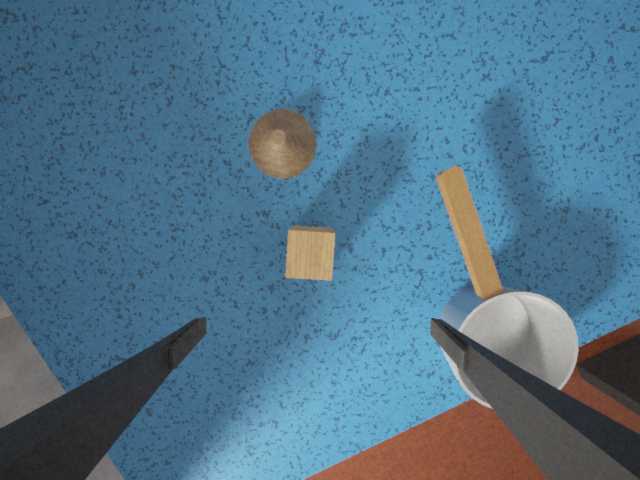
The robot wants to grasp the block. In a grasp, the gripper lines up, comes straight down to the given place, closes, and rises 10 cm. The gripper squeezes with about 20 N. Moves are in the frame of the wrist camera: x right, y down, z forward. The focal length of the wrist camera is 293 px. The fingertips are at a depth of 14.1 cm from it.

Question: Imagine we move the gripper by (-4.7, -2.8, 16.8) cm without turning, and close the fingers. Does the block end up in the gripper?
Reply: No.
